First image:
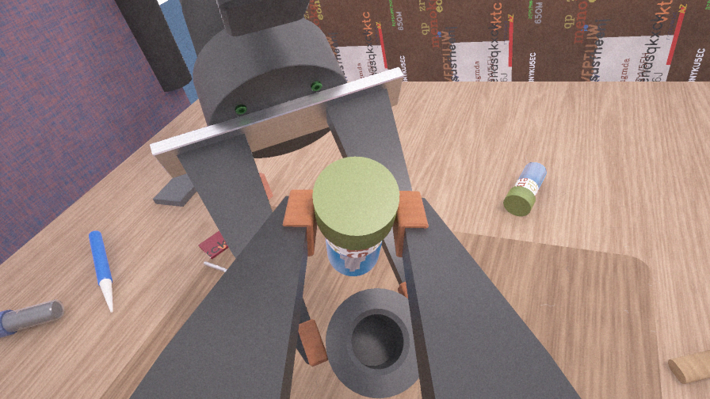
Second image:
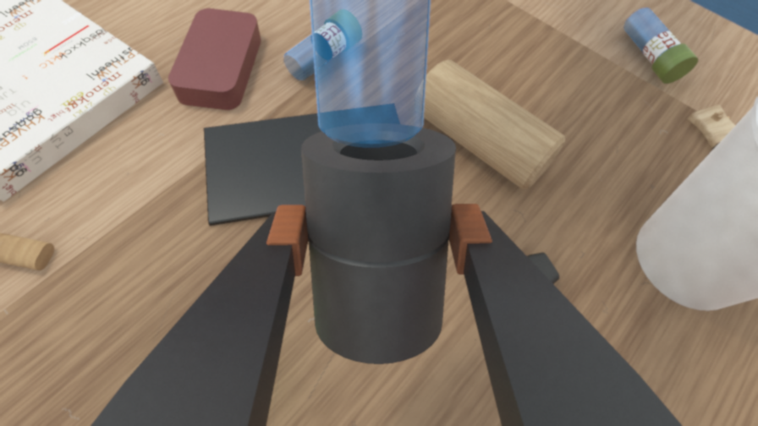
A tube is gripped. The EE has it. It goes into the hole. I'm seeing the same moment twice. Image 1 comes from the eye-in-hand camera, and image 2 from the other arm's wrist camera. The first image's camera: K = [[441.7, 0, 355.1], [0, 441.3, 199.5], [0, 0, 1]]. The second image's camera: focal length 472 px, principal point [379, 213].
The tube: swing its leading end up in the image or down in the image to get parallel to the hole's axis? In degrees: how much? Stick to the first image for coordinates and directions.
6° up
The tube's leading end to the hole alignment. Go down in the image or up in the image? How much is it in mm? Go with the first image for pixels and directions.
28.1 mm down
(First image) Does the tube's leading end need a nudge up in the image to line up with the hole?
no
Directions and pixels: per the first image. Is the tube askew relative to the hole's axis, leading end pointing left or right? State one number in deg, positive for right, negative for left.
3
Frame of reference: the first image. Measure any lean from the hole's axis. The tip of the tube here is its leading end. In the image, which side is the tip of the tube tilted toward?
Right
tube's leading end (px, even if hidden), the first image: [353, 251]
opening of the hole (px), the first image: [378, 341]
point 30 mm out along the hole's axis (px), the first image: [390, 342]
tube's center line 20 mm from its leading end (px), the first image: [354, 231]
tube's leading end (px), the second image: [371, 127]
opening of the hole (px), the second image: [378, 144]
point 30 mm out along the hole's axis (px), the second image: [378, 2]
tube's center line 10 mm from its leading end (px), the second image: [370, 65]
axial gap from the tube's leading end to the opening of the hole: 12.7 mm
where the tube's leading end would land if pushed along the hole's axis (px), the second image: [371, 197]
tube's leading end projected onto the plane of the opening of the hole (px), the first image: [351, 258]
